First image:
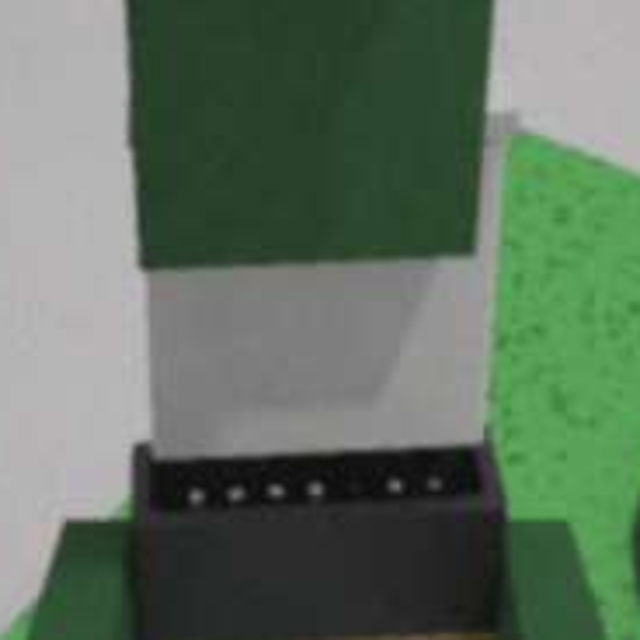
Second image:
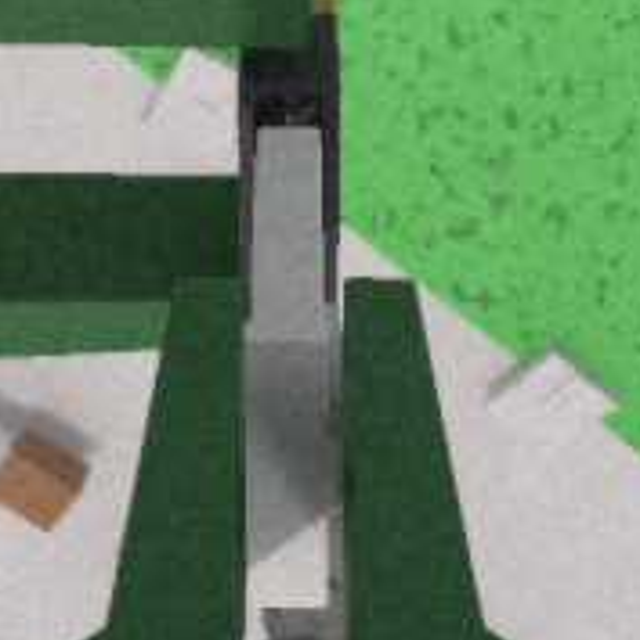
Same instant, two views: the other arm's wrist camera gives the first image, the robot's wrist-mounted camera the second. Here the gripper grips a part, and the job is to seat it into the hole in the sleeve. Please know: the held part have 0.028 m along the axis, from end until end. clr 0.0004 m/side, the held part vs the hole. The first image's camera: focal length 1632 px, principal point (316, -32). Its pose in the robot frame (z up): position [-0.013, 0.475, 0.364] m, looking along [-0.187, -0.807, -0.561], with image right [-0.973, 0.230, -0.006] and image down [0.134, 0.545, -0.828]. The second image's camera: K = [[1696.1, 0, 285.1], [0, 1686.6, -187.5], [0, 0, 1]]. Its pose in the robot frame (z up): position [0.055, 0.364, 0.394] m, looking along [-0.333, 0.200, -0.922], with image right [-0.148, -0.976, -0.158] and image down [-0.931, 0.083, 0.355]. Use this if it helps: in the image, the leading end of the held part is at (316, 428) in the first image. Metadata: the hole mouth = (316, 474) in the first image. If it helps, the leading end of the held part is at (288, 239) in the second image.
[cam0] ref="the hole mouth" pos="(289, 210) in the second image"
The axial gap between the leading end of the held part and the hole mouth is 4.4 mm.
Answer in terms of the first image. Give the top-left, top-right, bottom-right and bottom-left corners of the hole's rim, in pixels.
(150, 453), (472, 437), (487, 495), (149, 513)
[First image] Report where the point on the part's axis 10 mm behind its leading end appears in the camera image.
(317, 319)
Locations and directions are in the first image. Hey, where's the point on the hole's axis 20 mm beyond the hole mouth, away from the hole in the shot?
(318, 254)
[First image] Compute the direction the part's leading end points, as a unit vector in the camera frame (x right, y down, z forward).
[-0.01, 0.90, 0.43]
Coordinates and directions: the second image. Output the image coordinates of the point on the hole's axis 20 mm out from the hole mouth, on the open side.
(288, 359)
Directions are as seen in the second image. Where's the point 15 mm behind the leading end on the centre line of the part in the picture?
(287, 354)
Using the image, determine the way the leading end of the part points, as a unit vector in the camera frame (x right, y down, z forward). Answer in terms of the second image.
[0.01, -0.39, 0.92]
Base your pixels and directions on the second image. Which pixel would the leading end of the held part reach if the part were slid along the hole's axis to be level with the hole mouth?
(289, 210)
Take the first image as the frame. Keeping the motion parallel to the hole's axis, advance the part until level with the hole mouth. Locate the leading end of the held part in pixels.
(315, 474)
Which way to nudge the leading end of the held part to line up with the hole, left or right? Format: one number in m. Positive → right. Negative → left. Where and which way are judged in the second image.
0.0000
